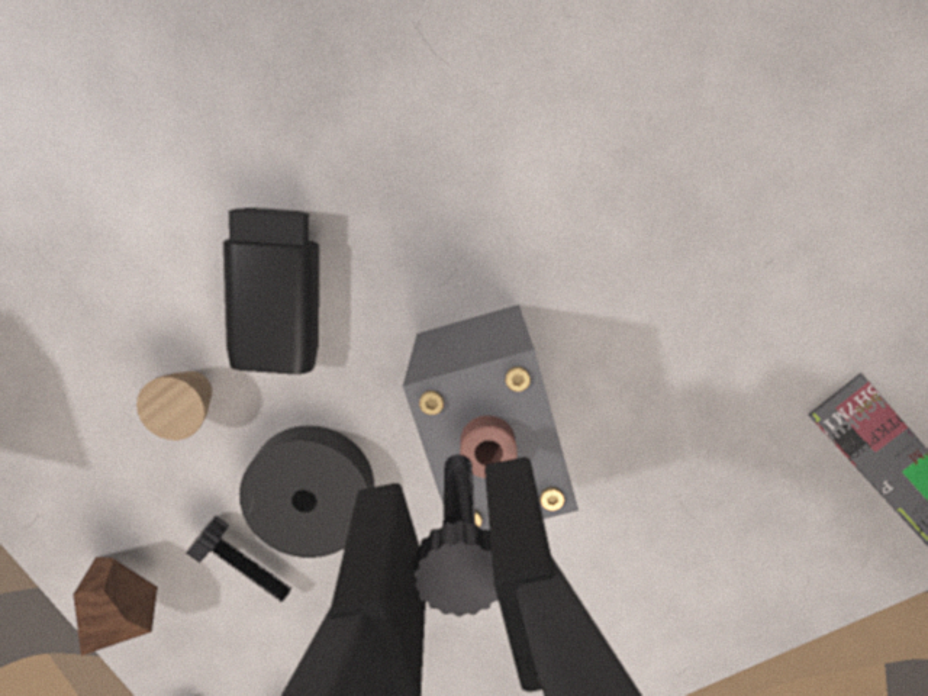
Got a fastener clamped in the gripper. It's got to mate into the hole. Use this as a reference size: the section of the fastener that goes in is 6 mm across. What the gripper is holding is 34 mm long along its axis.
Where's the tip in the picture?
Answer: [458, 466]

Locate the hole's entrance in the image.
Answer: [488, 453]

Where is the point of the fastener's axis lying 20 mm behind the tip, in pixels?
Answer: [459, 525]

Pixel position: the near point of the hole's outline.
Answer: [488, 439]

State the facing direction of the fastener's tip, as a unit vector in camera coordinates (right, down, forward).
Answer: [0.00, -0.36, 0.93]

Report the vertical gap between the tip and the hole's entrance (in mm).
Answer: 16

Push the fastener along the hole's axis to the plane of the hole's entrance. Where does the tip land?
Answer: [459, 434]

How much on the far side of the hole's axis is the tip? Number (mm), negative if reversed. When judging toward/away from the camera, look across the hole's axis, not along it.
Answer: -5

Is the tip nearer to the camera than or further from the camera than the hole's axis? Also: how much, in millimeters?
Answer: 5 mm nearer

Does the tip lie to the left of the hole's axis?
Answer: Yes

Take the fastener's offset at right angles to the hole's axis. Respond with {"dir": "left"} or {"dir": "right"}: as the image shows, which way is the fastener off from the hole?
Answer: {"dir": "left"}

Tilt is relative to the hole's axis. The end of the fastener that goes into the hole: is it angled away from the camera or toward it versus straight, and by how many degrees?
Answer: Toward the camera, 4.6°

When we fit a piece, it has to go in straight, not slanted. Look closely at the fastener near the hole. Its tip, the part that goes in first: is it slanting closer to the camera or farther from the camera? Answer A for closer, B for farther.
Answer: A

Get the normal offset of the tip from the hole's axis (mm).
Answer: 8
